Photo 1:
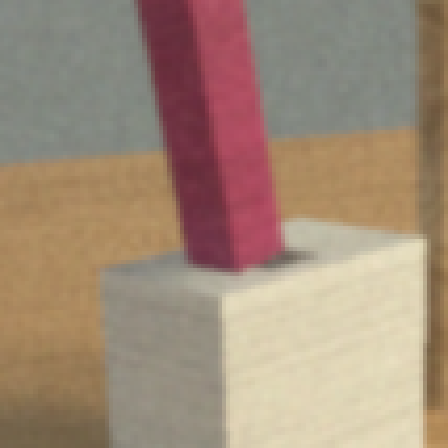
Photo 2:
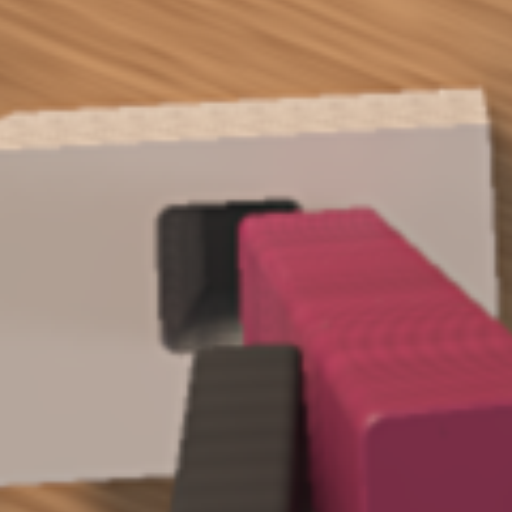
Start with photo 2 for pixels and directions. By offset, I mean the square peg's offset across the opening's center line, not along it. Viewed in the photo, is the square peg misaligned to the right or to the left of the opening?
Right

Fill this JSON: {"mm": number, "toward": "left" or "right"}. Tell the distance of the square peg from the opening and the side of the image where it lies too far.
{"mm": 7.9, "toward": "right"}

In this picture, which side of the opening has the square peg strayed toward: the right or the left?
It has strayed toward the right.

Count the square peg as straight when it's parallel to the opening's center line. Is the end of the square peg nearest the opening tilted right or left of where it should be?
left

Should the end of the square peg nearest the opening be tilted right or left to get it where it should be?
right

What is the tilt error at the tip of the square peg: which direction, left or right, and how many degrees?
Left, 10.5°
